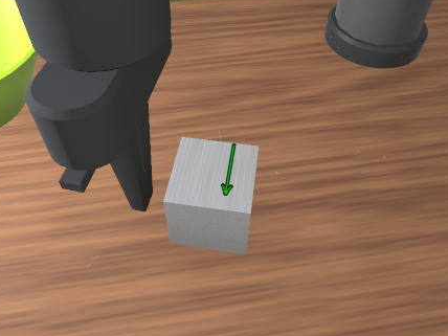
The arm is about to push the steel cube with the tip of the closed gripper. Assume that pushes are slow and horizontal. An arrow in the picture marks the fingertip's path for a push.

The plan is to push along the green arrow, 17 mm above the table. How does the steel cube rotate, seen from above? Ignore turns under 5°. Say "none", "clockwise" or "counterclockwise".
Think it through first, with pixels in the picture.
The push goes from (233, 144) to (225, 193).
In the picture, it goes mostly down.
The center of mass is at (213, 195). Projected to the push's height, it's at (213, 201).
The push's line passes right of the center of mass.
Pushing down, right of the center of mass, turns it clockwise.
Answer: clockwise
